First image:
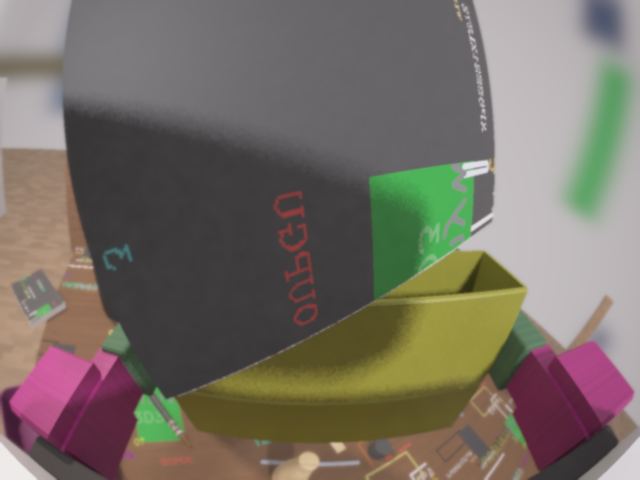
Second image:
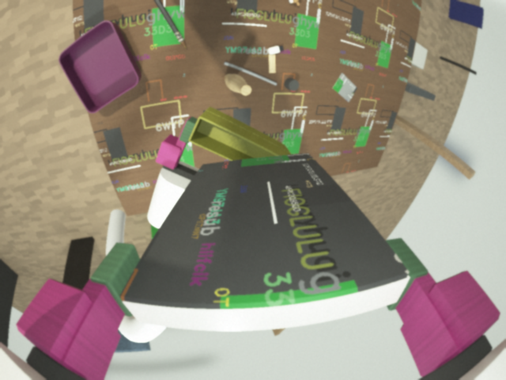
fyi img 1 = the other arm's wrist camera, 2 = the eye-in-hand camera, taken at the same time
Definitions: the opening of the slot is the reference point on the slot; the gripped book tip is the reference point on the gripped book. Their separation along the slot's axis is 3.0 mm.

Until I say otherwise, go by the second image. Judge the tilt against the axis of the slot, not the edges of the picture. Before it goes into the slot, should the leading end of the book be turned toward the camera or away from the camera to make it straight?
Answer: toward

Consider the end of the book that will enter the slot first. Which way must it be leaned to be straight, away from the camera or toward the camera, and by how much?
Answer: Toward the camera, 6°

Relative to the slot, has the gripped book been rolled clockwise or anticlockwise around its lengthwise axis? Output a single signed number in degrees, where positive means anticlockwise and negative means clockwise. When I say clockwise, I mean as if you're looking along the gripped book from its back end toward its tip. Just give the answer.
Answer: +35

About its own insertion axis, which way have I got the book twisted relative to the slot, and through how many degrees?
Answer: Counterclockwise, through 35 degrees.

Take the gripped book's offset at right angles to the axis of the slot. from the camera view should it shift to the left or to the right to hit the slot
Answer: to the left

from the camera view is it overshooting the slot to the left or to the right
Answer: to the right

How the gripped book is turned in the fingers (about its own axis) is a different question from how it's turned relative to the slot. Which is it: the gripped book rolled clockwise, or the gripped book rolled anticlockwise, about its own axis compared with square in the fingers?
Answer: Anticlockwise

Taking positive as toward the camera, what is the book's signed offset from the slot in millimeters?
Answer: -10 mm

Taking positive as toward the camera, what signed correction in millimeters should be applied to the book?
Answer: +10 mm

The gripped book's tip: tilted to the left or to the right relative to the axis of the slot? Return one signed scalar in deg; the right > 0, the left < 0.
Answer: +3

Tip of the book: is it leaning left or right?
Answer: Right.
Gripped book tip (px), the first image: (384, 270)
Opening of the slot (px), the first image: (328, 273)
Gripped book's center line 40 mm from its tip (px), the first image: (367, 42)
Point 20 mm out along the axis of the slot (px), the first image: (330, 172)
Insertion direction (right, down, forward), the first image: [0.00, 0.92, 0.39]
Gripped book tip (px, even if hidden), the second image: (256, 166)
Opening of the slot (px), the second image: (246, 154)
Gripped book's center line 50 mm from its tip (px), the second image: (257, 195)
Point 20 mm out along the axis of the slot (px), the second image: (248, 164)
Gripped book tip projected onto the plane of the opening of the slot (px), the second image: (255, 164)
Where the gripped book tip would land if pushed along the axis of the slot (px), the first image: (383, 283)

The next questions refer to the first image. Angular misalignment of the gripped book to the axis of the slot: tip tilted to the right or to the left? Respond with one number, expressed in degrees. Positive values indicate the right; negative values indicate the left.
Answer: +7

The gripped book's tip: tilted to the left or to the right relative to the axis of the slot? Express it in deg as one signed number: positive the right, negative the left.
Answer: +7

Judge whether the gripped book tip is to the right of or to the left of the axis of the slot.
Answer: Right

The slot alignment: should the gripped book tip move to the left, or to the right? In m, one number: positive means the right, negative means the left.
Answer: -0.011
